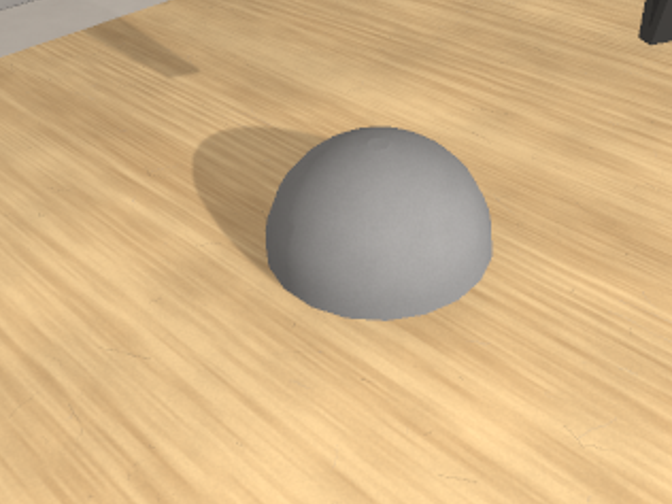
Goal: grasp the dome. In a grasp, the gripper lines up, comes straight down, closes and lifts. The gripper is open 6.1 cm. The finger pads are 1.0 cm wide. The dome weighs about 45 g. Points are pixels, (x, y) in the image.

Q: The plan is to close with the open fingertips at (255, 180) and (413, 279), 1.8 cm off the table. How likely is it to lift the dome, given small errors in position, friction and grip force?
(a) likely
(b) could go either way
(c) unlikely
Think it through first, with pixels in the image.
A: Way in: clear.
The fingers overlap it by 1.1 cm from their tips.
They meet a corner or a slope.
That's too steep for friction to hold.
Answer: c
